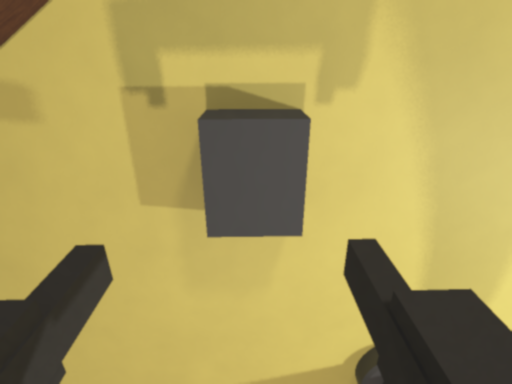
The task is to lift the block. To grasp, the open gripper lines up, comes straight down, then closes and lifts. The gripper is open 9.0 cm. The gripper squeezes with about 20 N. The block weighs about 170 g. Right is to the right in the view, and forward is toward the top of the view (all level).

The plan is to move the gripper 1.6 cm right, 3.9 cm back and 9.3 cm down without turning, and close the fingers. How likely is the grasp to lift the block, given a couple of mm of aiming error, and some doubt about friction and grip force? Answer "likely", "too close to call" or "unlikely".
likely
